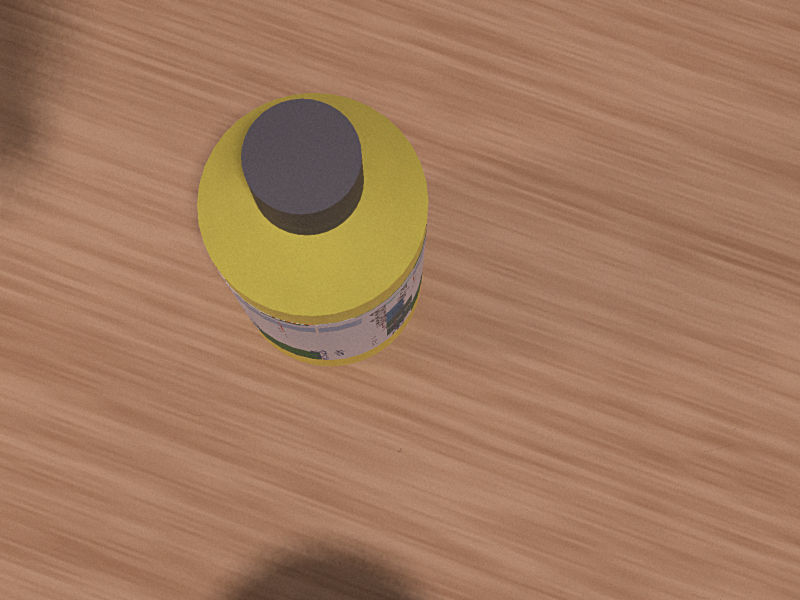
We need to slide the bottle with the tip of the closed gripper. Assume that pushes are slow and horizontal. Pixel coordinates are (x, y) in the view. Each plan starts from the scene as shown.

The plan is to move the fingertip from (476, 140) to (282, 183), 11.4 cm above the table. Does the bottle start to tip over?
Yes

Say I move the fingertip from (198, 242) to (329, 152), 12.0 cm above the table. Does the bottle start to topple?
Yes.
